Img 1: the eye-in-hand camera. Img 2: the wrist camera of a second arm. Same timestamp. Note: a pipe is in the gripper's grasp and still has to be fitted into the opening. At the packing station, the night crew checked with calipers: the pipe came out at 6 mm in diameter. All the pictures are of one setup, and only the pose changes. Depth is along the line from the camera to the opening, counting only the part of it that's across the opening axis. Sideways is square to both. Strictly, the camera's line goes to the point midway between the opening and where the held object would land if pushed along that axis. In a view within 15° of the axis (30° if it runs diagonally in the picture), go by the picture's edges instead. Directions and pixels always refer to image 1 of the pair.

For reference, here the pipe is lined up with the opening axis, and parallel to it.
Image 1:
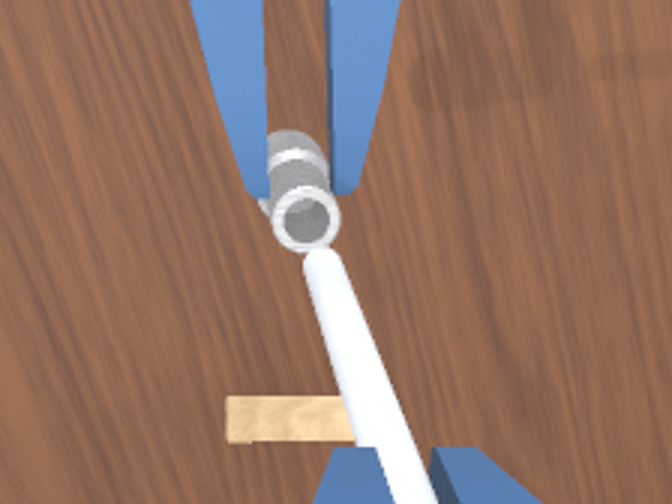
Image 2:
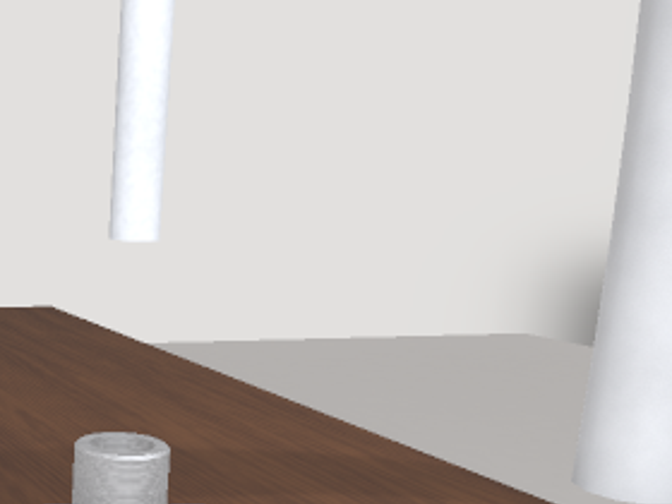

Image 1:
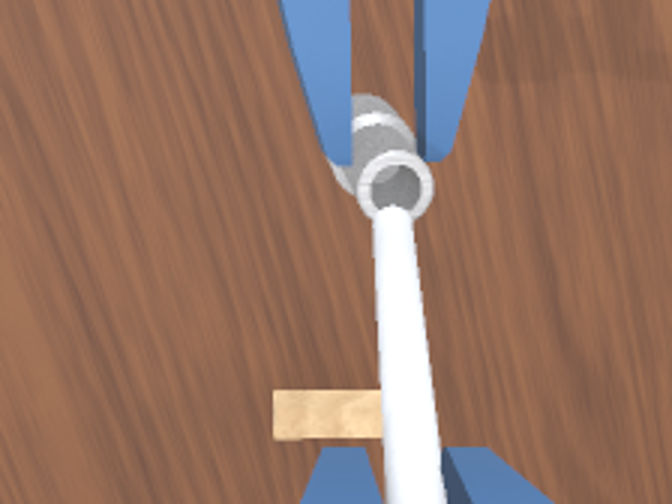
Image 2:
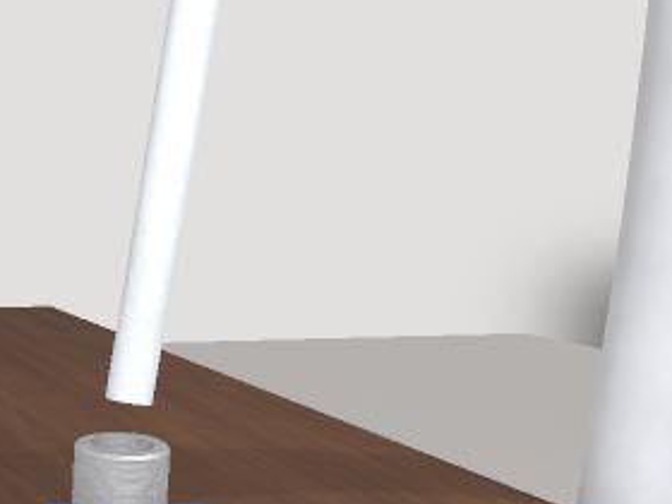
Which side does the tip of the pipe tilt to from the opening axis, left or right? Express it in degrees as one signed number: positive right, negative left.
+9
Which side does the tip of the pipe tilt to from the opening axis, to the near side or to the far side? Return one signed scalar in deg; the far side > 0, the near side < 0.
-1
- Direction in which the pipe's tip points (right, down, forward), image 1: [0.05, -0.47, 0.88]

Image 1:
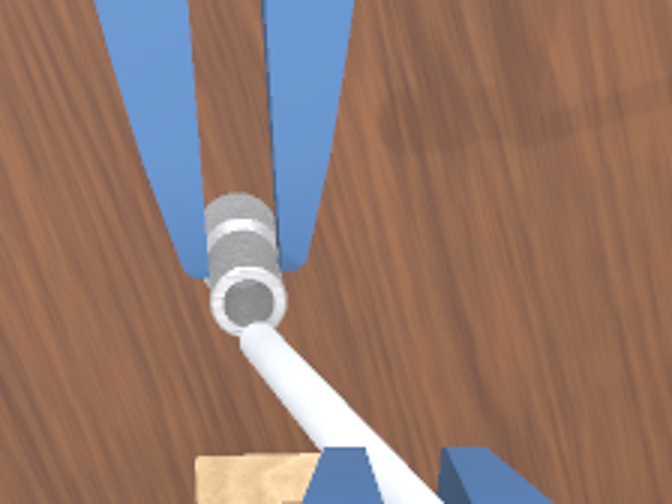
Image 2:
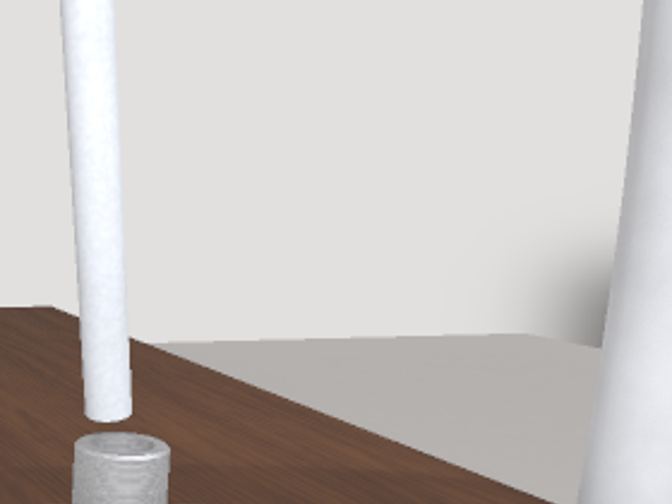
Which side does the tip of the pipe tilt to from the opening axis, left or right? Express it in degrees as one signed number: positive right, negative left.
-8
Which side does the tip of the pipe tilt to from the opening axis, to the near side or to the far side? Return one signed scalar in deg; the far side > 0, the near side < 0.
+8
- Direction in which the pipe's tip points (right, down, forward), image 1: [-0.19, -0.23, 0.96]

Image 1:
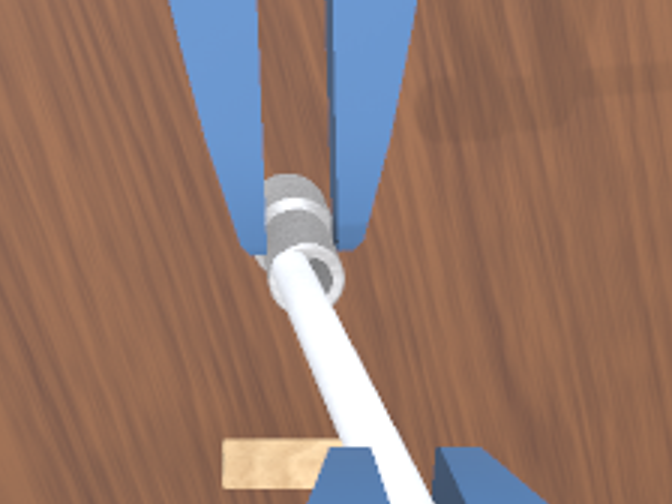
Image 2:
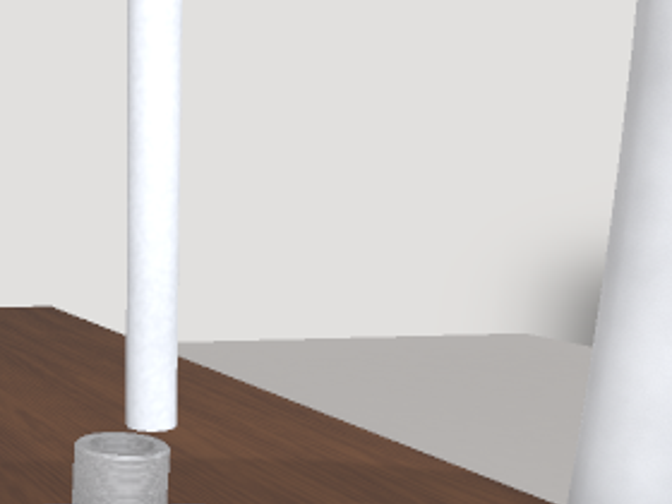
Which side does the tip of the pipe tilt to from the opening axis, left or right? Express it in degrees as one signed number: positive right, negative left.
-3
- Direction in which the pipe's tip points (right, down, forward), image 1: [-0.13, -0.38, 0.92]

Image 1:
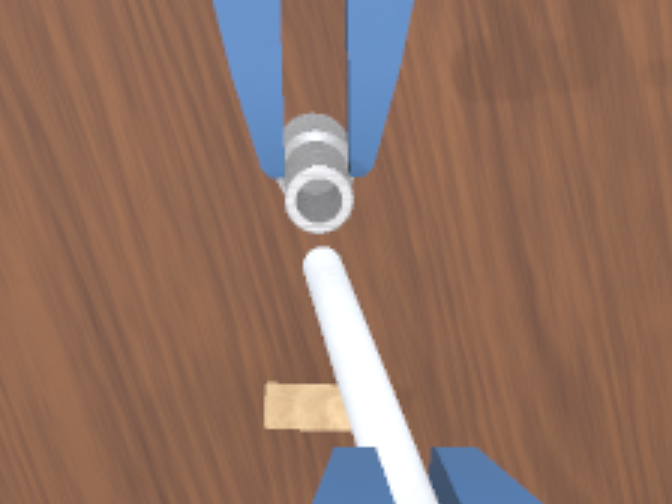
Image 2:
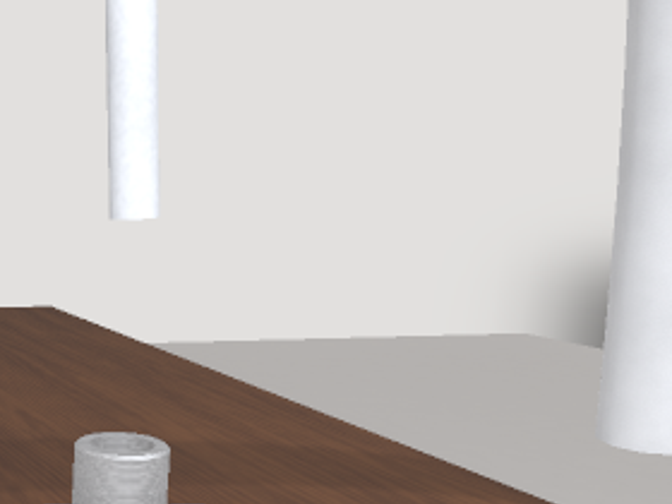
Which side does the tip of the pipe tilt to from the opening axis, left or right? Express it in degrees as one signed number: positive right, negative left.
-4
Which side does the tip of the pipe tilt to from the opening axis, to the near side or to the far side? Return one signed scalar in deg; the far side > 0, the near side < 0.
-1
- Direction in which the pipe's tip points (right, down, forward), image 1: [-0.07, -0.39, 0.92]

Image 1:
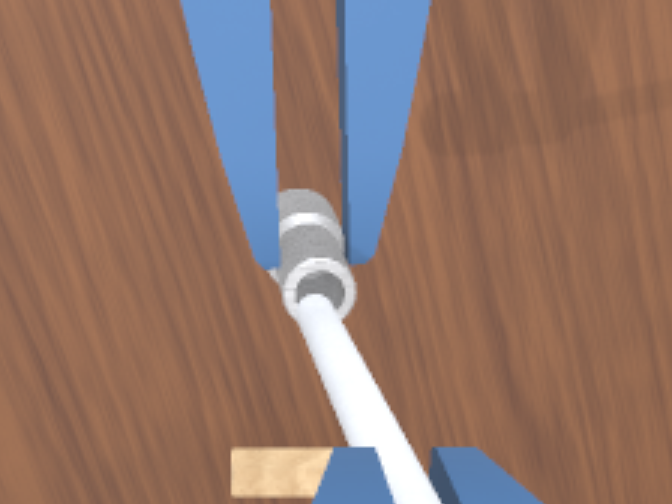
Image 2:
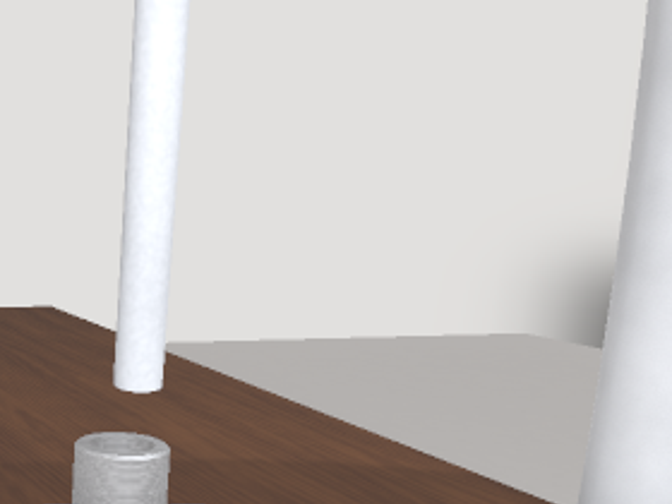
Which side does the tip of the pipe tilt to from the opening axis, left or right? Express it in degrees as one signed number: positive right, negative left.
-2
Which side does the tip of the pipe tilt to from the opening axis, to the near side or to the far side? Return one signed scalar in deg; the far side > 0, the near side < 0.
+5
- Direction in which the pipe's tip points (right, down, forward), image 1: [-0.08, -0.29, 0.95]
